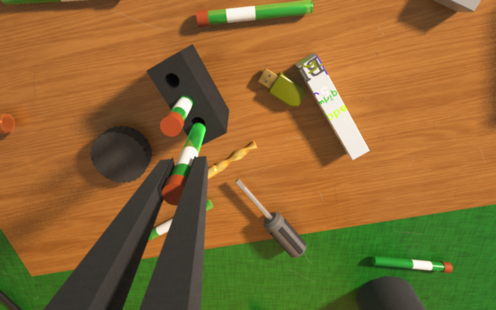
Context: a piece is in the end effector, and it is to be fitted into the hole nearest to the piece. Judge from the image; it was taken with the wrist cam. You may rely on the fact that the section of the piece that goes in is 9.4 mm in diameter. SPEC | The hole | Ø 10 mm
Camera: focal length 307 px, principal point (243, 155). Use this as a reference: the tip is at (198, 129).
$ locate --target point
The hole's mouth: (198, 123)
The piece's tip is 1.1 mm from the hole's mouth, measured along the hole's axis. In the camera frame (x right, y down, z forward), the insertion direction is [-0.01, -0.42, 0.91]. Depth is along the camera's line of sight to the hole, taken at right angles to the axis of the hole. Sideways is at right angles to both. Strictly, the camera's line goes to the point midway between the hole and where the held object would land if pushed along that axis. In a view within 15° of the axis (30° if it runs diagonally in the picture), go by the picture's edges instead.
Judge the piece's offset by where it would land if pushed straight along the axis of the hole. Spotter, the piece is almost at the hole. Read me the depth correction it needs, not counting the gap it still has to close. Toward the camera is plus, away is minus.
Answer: +2.8 mm
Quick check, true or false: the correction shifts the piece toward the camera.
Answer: True
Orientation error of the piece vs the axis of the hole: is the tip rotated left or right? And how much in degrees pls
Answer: 0°
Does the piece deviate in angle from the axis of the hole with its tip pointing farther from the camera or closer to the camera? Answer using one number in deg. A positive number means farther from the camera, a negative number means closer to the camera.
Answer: 0
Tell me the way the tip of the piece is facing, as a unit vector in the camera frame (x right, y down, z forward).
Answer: [-0.01, -0.42, 0.91]
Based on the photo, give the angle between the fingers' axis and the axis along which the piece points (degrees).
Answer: 0°
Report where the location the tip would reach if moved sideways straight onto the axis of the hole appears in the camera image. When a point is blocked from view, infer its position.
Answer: (197, 124)
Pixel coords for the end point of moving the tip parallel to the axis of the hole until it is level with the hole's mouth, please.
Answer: (198, 128)
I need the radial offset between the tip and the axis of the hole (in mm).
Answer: 3.3 mm
